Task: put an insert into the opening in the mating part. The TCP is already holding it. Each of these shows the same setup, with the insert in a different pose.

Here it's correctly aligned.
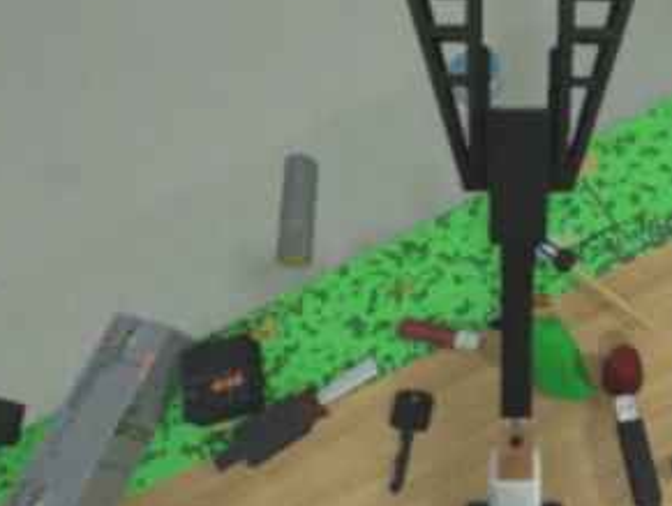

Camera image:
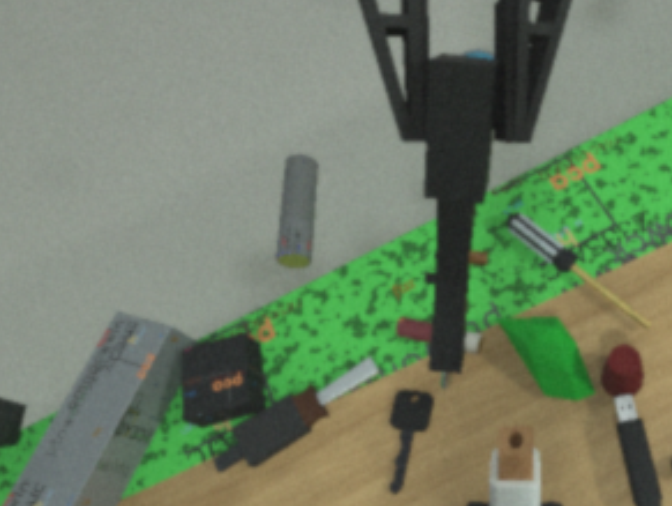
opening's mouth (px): (515, 439)

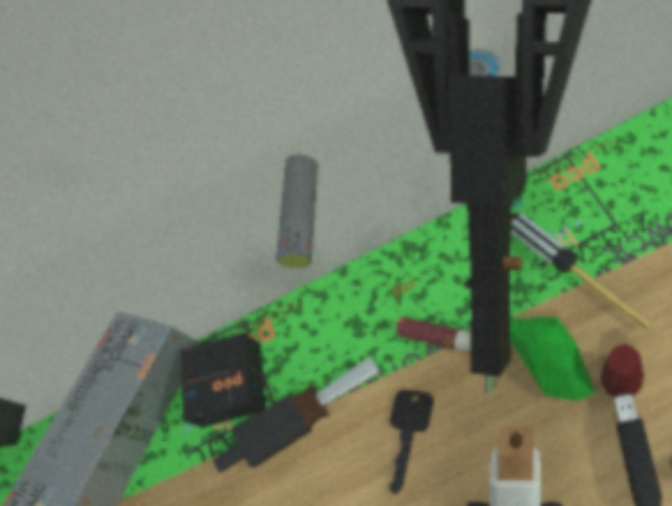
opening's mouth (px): (515, 439)

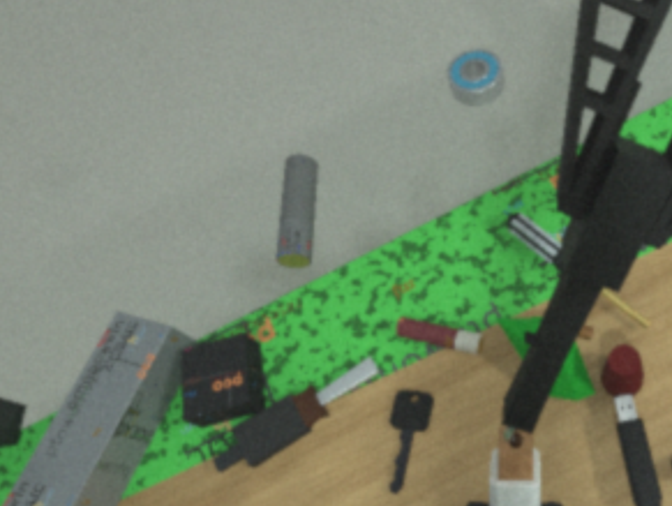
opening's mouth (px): (515, 439)

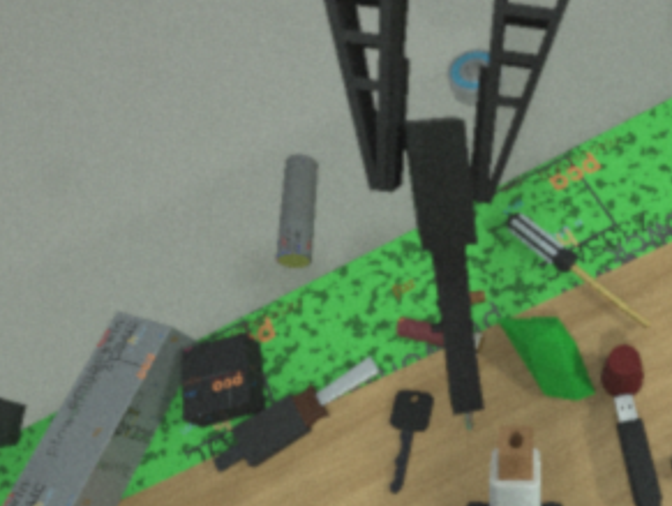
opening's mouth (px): (515, 439)

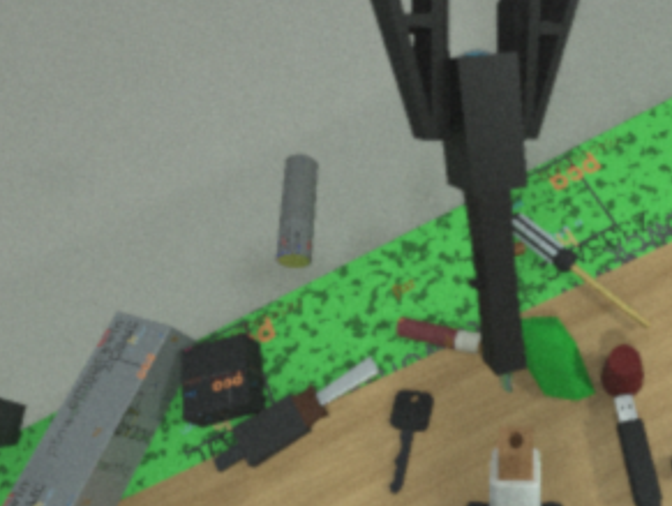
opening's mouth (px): (515, 439)

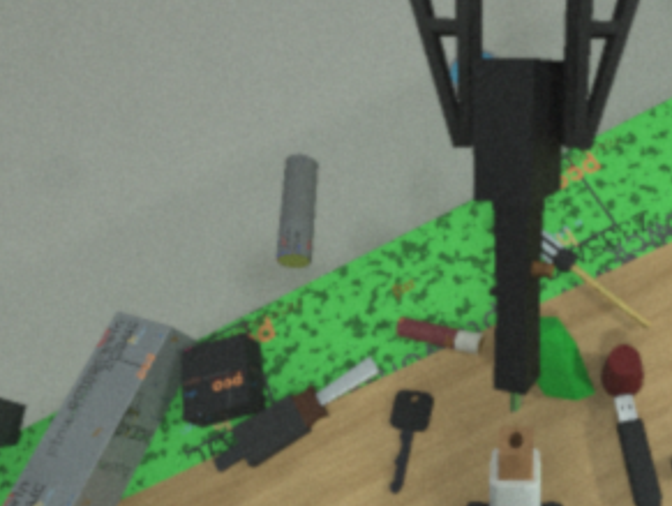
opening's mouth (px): (515, 439)

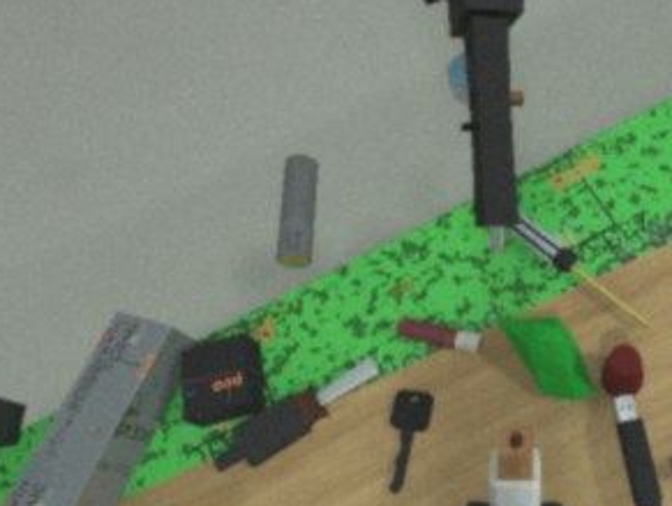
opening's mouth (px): (515, 439)
